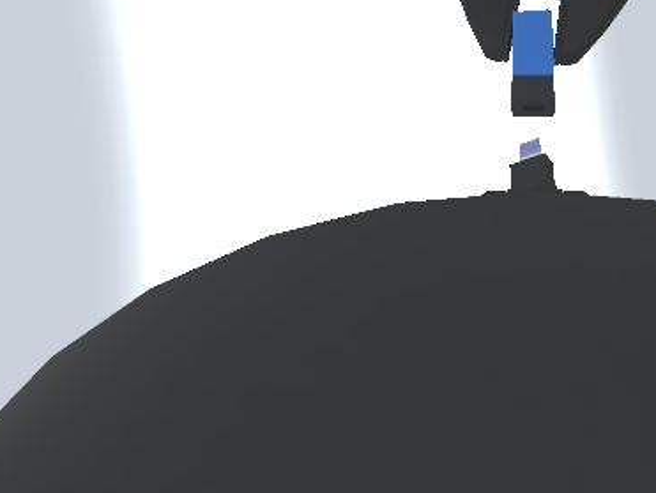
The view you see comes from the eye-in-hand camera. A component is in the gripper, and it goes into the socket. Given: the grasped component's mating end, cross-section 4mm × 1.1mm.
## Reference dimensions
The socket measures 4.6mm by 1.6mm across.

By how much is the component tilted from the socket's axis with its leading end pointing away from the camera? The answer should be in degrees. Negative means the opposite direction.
1
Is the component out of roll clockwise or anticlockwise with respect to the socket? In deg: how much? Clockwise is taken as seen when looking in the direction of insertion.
Hard to tell from this view: probably between 6° anticlockwise and 35° anticlockwise. A closer look or another angle would help.
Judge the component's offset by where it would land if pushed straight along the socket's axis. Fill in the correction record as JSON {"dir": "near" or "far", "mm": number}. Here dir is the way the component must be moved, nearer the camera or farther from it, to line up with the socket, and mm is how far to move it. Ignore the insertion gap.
{"dir": "far", "mm": 1.3}
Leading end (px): (530, 142)
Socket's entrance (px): (533, 108)
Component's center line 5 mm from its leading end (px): (532, 165)
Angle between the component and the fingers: 31°
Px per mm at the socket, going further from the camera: 3.6
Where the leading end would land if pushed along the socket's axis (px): (530, 103)
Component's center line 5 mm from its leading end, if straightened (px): (530, 166)
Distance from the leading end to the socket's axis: 1.4 mm
